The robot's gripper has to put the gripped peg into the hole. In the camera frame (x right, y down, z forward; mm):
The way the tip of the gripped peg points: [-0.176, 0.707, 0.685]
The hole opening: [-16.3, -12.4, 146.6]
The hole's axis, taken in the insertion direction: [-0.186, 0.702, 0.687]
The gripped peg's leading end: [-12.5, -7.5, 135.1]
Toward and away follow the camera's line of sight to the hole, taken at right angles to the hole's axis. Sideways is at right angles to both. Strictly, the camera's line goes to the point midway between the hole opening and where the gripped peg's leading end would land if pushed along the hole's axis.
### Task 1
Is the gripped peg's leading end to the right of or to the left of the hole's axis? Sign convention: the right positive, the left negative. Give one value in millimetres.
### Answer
+3.3

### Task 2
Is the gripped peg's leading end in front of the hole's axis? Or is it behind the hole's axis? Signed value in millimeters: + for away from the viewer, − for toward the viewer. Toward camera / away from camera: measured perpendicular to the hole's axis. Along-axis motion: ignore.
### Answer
-11.6

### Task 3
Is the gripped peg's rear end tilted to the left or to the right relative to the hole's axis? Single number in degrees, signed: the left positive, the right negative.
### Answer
+0.6

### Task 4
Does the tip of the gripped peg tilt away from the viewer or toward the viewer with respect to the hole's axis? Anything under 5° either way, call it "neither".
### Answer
neither
